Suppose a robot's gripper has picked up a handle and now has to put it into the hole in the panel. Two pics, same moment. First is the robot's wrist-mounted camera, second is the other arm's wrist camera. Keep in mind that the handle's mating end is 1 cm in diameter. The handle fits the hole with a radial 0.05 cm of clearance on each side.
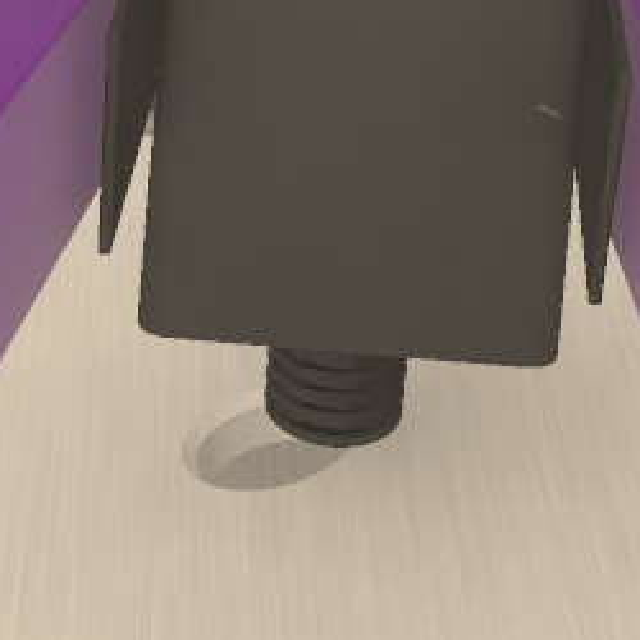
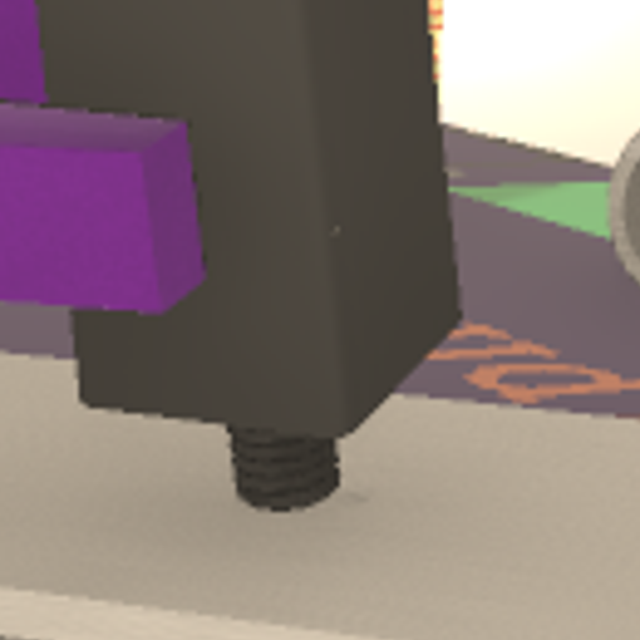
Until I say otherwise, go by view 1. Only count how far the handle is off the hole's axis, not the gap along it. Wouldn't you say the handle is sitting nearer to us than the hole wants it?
Yes
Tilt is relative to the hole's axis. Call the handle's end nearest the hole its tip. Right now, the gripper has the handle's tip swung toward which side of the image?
Left
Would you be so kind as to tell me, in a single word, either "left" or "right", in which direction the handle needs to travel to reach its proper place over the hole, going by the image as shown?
left
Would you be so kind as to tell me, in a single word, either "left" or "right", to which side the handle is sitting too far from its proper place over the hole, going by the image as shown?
right
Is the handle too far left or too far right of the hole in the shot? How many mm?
Right, 5 mm
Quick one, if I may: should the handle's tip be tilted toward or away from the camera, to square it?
Toward
